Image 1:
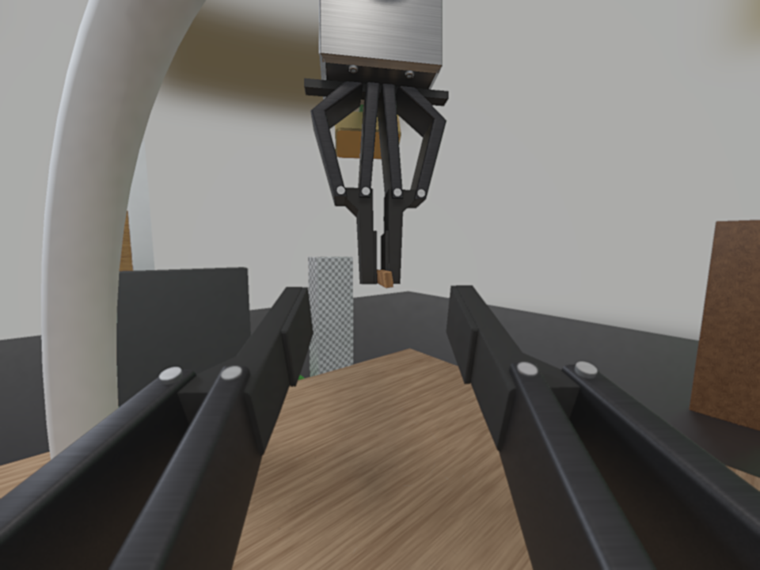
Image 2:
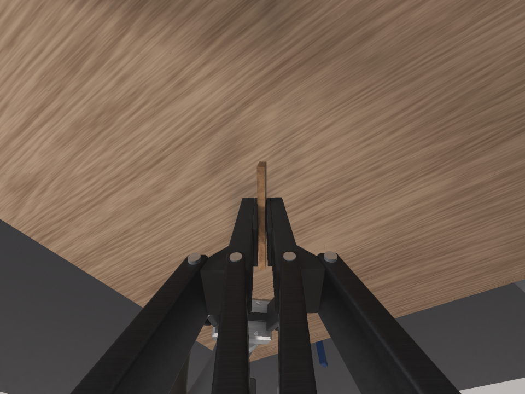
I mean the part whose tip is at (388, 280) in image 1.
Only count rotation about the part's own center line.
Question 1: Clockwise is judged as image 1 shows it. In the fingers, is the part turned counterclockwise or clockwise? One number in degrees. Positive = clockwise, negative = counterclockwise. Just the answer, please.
-9
